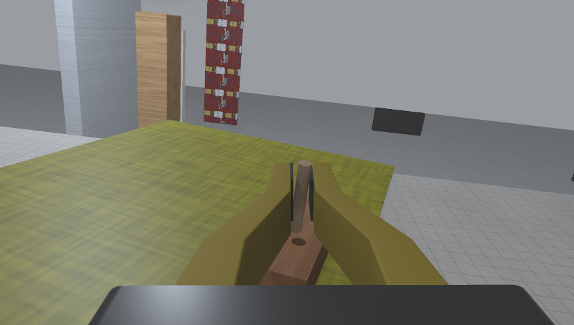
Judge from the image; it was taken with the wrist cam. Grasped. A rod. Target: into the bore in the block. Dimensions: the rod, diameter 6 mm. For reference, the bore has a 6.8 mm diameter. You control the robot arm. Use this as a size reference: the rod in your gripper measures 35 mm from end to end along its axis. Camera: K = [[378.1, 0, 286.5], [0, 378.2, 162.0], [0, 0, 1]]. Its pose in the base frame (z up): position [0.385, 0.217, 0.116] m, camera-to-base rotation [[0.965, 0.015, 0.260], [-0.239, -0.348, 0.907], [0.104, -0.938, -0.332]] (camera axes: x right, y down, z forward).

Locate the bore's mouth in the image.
(299, 241)

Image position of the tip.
(295, 229)

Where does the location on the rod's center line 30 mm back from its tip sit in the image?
(303, 173)

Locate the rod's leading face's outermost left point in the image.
(289, 228)

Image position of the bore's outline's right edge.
(306, 242)

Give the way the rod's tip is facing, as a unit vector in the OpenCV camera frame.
[-0.11, 0.89, 0.44]

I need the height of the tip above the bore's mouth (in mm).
7 mm

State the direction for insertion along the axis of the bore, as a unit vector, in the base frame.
[0.00, 0.00, -1.00]

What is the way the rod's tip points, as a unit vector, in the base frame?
[0.03, 0.12, -0.99]

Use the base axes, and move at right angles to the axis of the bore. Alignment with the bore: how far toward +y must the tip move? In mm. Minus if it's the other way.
-1

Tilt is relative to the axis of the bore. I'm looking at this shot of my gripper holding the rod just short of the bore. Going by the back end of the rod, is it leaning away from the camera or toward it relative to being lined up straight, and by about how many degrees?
Toward the camera, 7°

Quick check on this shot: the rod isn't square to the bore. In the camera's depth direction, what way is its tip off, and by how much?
Away from the camera, 7°

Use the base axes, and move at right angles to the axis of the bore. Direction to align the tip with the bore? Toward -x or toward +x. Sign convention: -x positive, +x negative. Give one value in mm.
-2

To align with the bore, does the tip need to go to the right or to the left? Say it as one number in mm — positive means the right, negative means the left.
3

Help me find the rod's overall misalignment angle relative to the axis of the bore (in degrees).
7°
